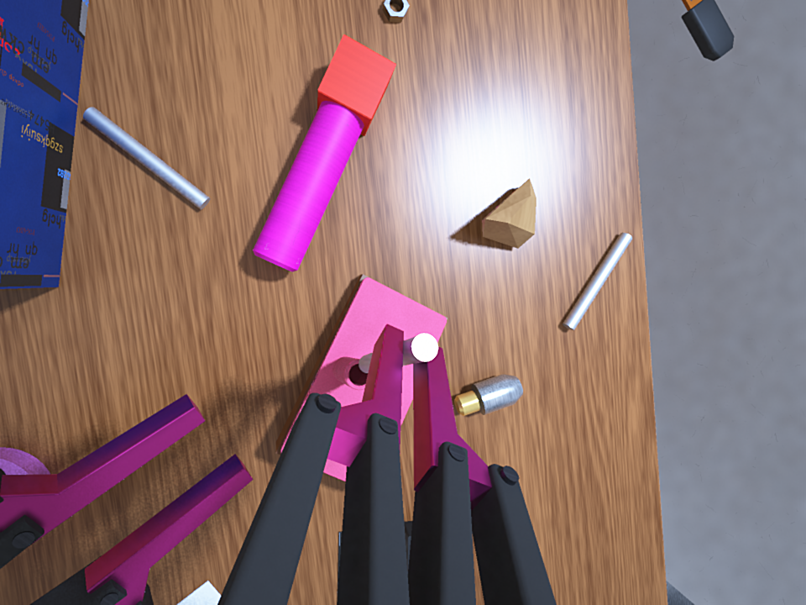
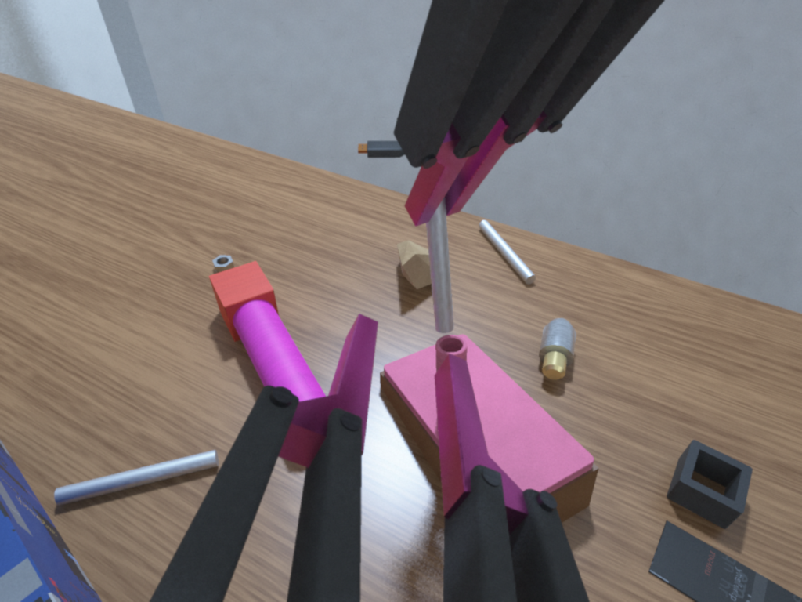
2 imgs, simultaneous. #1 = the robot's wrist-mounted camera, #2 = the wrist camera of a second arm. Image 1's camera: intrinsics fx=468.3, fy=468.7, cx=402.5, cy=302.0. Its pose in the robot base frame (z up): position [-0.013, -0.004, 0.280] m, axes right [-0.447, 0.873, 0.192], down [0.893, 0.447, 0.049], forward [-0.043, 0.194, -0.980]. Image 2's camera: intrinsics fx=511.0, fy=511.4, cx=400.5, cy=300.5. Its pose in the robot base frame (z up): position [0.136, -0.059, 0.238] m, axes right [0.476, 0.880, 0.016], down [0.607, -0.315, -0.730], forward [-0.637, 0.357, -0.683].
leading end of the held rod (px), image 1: [367, 363]
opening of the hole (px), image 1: [359, 374]
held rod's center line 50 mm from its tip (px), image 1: [402, 353]
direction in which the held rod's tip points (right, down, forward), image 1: [-0.31, 0.19, 0.93]
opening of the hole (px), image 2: [451, 344]
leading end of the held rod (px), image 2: [444, 327]
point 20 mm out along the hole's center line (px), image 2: [451, 307]
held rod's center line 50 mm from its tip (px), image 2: [436, 220]
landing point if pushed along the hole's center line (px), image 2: [444, 336]
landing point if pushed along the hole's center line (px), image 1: [365, 363]
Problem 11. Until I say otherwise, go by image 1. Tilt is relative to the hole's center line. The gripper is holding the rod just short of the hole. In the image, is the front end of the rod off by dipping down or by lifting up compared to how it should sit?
down
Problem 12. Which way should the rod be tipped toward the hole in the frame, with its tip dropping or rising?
rising
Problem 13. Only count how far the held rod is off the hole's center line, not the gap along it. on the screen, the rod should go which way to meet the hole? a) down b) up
a
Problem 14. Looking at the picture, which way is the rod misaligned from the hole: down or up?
Up
